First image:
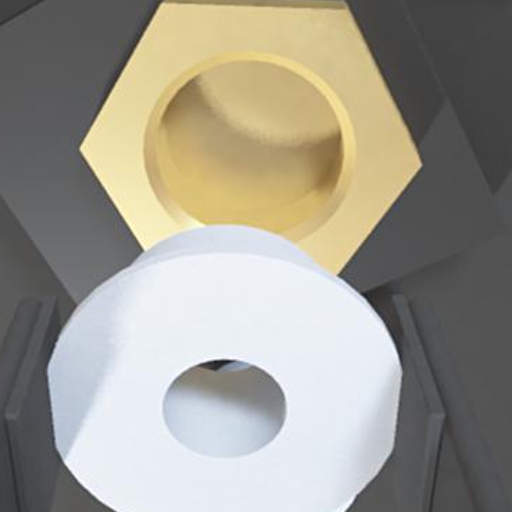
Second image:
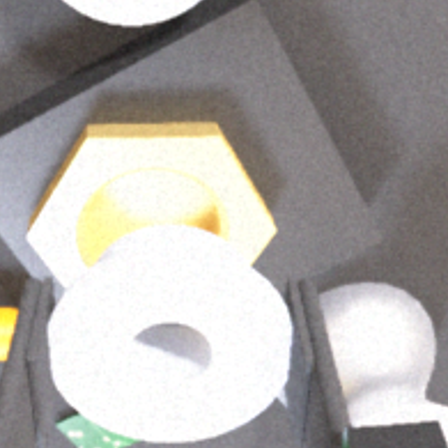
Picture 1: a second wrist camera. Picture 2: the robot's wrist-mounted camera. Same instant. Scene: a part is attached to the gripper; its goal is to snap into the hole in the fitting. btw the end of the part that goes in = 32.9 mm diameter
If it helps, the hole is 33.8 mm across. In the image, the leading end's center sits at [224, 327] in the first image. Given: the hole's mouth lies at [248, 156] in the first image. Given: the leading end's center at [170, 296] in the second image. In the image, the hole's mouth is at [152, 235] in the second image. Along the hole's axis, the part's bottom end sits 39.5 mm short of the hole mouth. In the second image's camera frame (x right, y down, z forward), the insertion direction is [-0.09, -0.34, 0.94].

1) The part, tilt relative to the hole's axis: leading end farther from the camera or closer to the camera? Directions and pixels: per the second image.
farther
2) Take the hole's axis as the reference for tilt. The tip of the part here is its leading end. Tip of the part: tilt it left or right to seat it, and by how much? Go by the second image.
Left by 4.7°
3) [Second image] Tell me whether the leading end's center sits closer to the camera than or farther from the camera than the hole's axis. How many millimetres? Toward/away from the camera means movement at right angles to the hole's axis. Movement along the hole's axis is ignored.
11 mm closer
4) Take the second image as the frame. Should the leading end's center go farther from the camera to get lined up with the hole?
yes
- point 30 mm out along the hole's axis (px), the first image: [236, 229]
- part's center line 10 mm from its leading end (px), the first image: [224, 369]
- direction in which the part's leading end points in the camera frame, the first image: [0.00, -0.46, 0.89]
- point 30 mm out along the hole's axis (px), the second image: [162, 310]
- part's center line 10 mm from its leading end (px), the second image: [170, 327]
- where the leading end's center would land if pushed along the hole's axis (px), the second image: [155, 196]
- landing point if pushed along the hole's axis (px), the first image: [243, 212]
